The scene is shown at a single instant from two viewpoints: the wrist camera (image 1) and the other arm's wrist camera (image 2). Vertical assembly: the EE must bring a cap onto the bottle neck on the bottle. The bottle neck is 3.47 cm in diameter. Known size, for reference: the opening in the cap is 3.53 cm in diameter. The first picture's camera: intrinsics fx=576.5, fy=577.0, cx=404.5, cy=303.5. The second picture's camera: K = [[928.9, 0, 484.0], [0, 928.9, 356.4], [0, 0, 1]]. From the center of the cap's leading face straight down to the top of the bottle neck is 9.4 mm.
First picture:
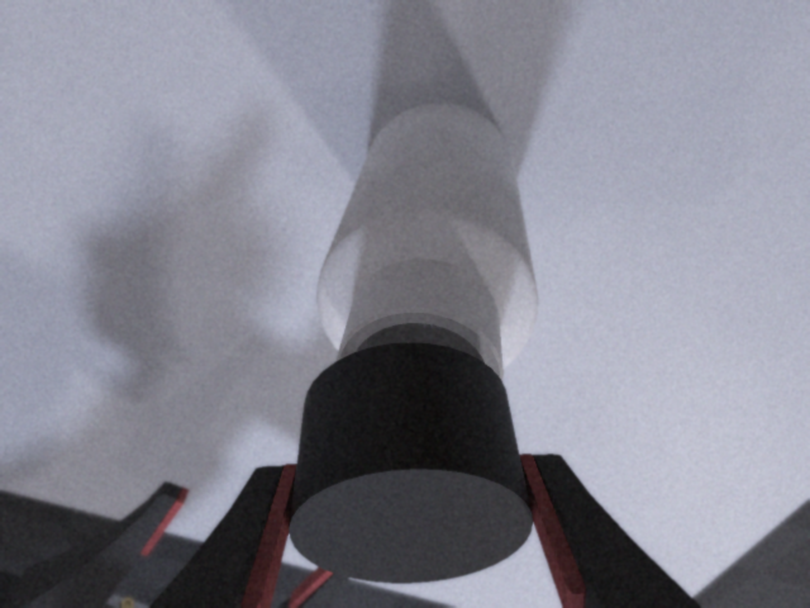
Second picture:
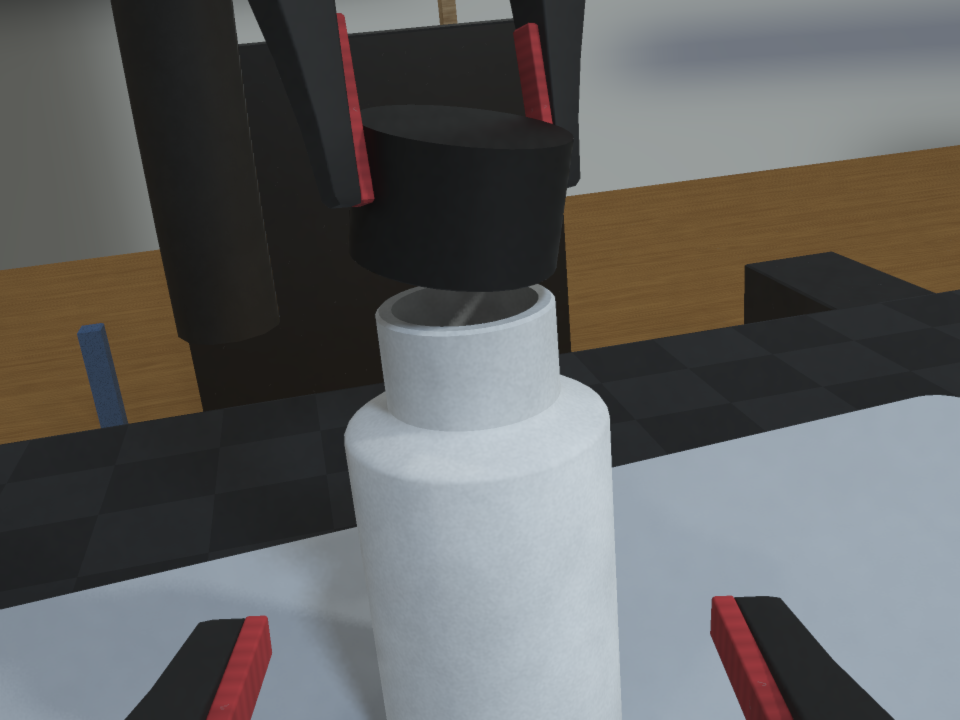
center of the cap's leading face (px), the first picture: (406, 411)
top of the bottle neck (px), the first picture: (418, 378)
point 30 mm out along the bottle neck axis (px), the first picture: (405, 502)
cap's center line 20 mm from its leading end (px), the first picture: (410, 509)
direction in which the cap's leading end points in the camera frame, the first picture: [-0.03, -0.68, 0.73]
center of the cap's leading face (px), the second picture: (452, 256)
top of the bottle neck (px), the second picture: (464, 302)
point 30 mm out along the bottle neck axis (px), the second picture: (449, 143)
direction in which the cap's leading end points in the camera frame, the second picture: [-0.10, 0.91, 0.40]
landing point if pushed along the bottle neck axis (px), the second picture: (457, 304)
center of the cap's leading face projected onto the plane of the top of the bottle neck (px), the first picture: (410, 378)
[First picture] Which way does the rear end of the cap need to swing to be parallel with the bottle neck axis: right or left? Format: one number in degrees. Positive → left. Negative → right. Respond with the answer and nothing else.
7
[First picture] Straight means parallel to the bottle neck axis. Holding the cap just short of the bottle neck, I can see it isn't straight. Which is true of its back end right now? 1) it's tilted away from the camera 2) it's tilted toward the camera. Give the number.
1
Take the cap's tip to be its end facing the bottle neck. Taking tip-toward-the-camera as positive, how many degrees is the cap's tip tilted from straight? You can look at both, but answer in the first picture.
8 degrees
